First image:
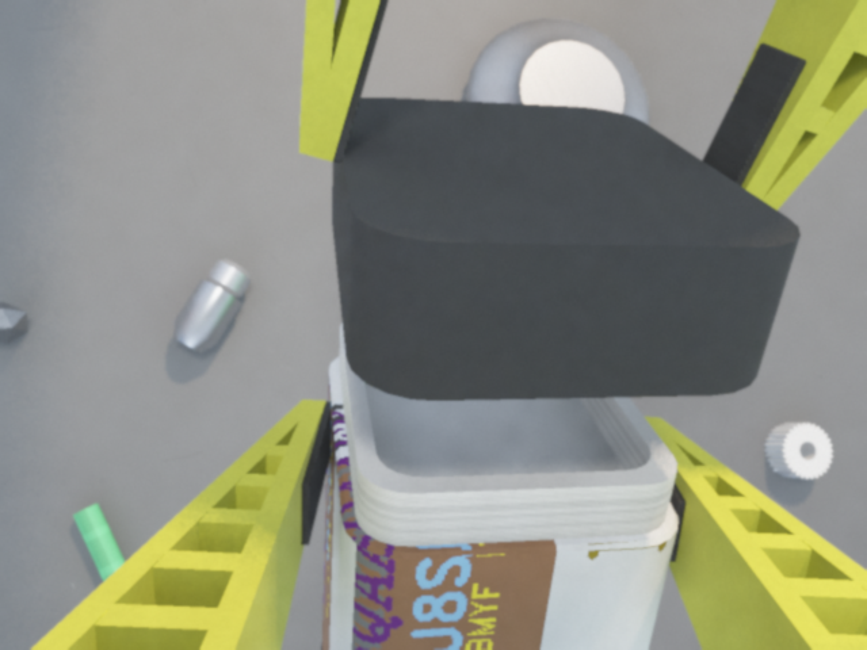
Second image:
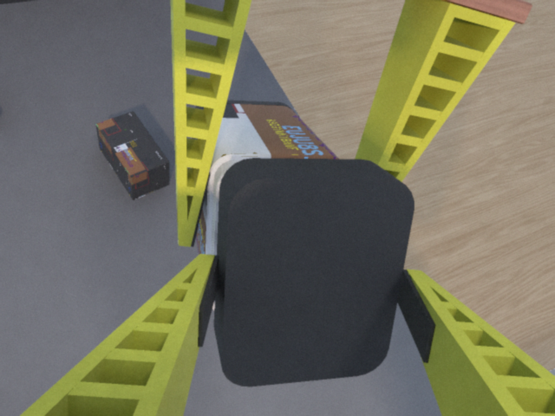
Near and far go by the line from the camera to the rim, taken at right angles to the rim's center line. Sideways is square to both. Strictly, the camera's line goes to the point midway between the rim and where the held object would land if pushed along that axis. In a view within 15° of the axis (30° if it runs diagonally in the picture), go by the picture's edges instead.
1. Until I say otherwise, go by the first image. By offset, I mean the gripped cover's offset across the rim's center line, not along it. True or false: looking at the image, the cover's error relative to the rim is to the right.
True
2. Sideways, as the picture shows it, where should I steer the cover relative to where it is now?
Further left
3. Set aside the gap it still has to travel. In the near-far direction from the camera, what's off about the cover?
It's too near the camera.
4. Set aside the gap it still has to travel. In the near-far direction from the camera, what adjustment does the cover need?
Move it farther from the camera.
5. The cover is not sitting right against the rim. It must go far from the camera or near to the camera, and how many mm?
Far from the camera, by 7.7 mm.
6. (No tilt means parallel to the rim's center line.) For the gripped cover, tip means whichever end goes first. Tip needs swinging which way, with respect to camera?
Toward the camera.
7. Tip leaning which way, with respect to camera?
Away from the camera.
